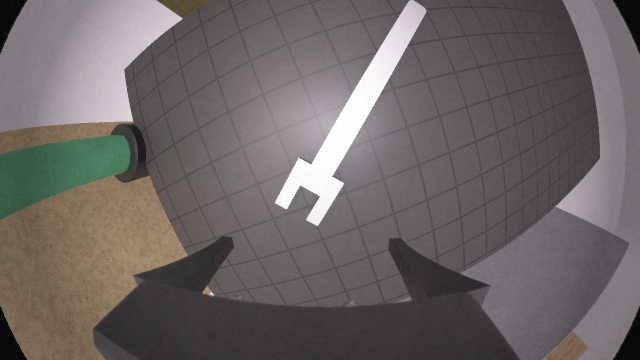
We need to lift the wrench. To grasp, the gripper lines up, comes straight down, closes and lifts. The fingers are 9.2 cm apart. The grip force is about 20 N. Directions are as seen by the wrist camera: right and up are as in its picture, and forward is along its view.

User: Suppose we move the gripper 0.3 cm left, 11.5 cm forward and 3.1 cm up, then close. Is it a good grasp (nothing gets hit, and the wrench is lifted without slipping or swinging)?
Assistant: No.

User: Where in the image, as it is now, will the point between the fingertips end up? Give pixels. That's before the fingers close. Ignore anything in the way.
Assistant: [311, 185]

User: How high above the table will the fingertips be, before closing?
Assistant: 0.8 cm

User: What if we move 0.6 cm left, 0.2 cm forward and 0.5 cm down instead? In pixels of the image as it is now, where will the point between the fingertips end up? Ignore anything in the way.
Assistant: [298, 252]

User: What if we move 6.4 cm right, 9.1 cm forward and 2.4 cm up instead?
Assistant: [377, 193]

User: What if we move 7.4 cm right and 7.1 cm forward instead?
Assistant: [393, 220]

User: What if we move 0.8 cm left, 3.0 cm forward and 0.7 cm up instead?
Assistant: [300, 223]

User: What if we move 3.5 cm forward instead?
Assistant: [311, 231]

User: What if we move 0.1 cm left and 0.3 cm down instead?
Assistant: [307, 250]
